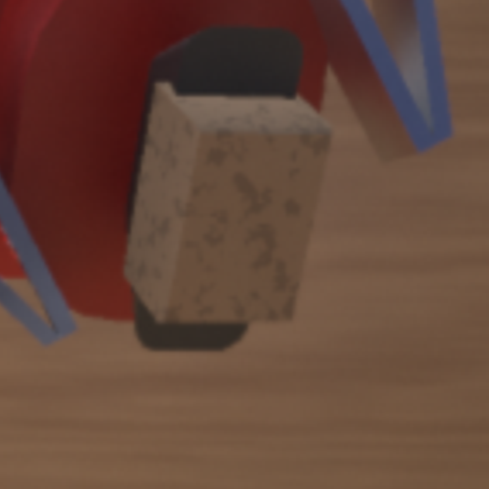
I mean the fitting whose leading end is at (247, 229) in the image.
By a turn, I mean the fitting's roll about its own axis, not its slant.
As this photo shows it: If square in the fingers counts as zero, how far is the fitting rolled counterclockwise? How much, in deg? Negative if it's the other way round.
-32
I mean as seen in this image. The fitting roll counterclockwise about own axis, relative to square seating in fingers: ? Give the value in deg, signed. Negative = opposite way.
-32
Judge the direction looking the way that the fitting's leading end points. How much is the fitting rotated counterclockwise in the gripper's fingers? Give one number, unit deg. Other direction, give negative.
32
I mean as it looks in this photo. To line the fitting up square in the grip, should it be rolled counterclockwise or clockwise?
counterclockwise
